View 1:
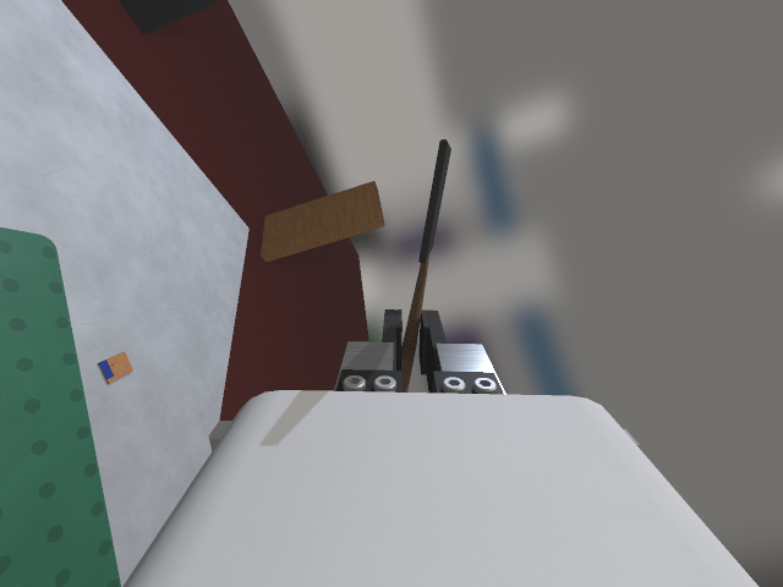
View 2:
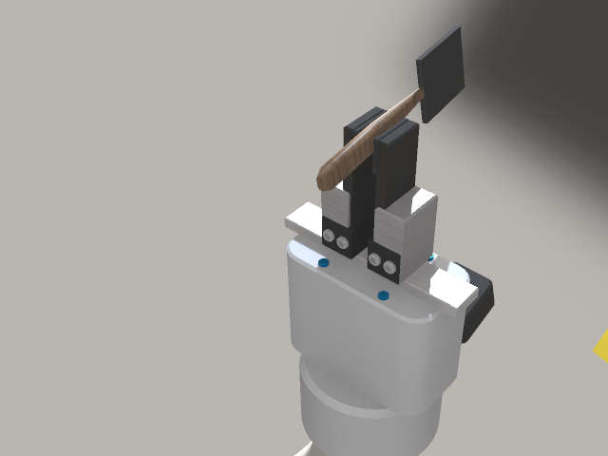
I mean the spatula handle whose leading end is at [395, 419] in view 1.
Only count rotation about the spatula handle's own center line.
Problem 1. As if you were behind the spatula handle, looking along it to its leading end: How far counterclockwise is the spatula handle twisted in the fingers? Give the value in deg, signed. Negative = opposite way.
-10
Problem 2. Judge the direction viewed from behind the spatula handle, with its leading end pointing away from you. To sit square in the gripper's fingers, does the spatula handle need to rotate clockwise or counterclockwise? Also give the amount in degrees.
counterclockwise, 10 degrees
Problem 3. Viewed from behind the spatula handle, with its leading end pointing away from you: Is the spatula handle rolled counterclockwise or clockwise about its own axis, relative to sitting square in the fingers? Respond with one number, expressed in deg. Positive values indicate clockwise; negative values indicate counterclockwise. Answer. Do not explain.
+10
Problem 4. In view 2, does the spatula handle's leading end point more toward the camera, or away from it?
toward
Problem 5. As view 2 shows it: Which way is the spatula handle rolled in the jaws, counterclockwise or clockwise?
counterclockwise
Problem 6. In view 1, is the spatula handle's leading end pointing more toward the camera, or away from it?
away
